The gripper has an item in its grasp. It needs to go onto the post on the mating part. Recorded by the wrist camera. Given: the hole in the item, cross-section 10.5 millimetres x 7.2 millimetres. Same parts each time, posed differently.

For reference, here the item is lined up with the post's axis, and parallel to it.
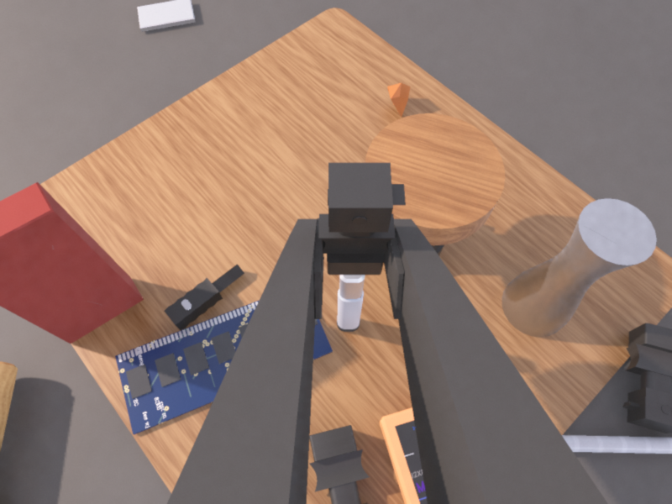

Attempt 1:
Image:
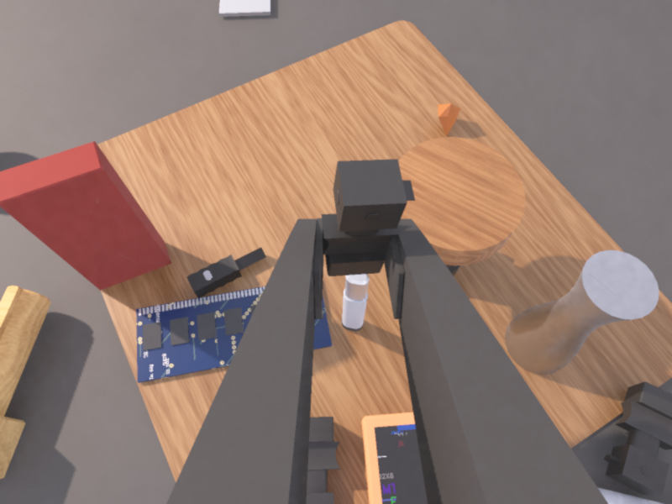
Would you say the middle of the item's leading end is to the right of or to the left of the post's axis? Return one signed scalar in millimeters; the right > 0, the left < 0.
-3.0
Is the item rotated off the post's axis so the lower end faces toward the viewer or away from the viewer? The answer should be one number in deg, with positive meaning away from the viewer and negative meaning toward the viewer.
-2
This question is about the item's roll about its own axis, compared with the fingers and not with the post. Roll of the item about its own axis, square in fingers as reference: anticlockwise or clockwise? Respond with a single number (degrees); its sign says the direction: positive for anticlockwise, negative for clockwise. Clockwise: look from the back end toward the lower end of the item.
7
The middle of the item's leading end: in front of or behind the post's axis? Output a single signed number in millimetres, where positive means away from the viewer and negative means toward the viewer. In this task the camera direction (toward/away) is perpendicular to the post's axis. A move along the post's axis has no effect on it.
-4.0
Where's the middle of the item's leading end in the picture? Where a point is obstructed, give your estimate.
x=351, y=255

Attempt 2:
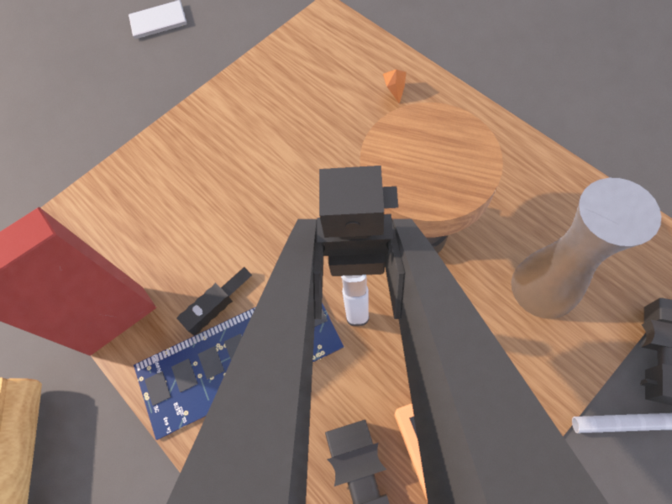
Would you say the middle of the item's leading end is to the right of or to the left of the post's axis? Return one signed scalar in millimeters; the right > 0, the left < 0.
1.7
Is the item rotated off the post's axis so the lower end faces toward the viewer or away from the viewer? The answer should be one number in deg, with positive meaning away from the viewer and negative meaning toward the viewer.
0
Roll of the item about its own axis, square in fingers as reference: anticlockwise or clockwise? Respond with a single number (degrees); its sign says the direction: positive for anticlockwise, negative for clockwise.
1
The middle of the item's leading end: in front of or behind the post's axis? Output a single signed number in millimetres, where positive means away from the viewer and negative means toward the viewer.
0.1
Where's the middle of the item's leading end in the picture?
x=356, y=255

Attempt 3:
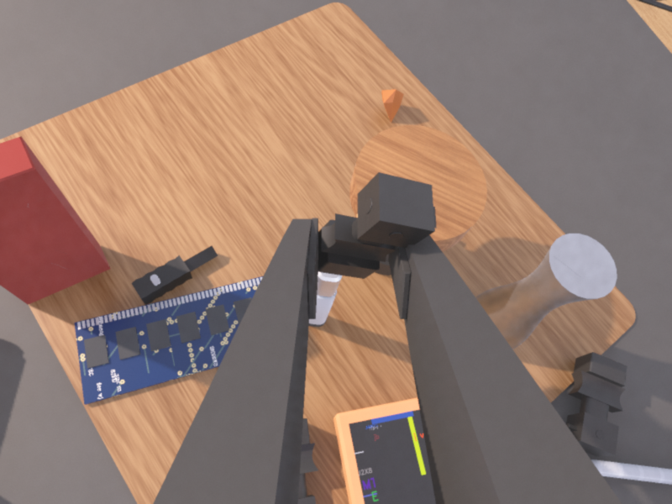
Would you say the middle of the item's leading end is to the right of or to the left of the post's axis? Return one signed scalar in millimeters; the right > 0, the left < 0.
1.9
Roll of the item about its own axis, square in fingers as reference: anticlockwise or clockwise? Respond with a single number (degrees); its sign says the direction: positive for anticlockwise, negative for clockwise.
-1
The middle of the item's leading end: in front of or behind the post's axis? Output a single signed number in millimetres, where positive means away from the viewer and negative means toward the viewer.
-0.5
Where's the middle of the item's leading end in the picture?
x=341, y=255
